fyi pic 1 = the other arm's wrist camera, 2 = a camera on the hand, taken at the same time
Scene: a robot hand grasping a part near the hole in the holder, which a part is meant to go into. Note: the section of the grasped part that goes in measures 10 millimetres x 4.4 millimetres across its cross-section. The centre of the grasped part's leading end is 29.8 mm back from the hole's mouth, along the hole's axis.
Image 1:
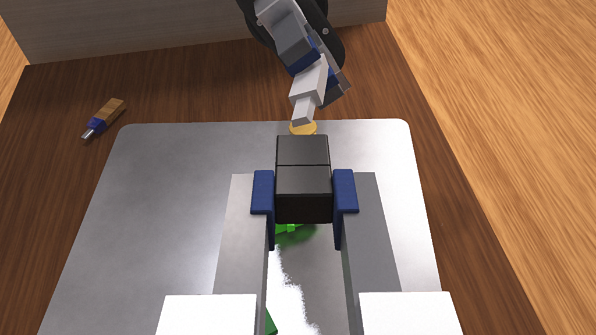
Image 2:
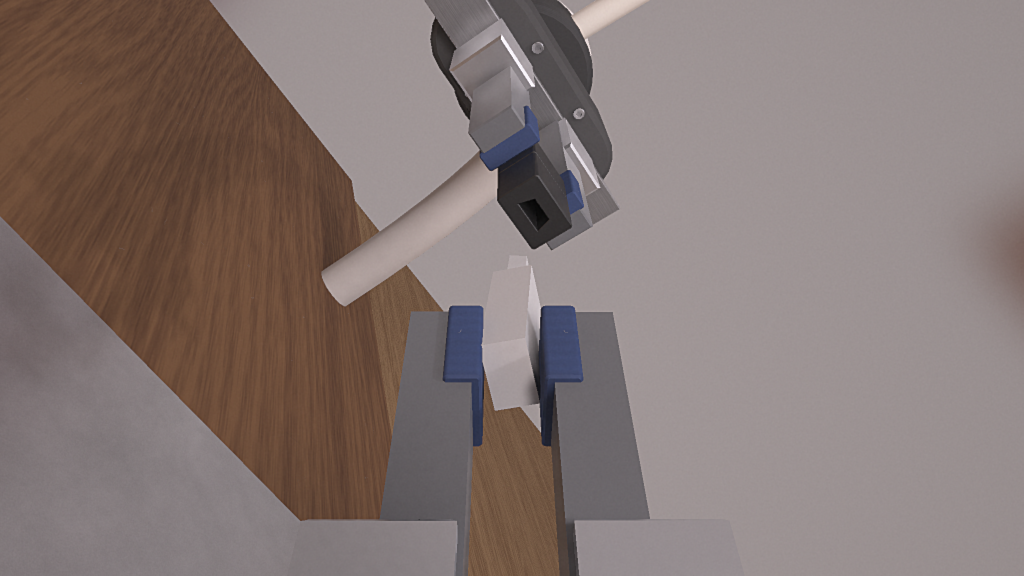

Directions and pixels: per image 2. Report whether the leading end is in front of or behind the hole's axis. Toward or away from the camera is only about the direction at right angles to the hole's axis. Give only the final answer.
behind

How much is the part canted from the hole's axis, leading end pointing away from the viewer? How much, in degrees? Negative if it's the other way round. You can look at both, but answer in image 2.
+8

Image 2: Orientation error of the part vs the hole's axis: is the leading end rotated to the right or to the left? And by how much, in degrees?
3° right

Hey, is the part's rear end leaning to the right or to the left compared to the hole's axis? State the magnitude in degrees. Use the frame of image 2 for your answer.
3° left

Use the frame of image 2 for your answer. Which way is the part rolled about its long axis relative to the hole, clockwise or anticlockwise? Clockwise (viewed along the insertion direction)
clockwise

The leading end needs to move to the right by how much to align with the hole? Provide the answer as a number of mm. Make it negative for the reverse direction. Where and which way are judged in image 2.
+4.9

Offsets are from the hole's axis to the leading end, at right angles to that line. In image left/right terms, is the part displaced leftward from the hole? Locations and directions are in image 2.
Yes
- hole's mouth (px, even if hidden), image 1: (302, 148)
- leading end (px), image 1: (300, 121)
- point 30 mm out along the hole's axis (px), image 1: (301, 111)
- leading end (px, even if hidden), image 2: (521, 270)
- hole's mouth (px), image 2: (535, 213)
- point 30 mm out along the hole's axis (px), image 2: (539, 259)
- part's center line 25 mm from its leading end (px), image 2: (517, 306)
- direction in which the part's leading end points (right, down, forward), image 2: [0.05, -0.36, 0.93]
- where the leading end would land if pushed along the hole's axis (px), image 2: (519, 224)
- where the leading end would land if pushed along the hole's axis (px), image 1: (301, 160)

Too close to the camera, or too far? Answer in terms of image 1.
Too far.

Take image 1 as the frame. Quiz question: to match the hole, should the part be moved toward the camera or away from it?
Toward it
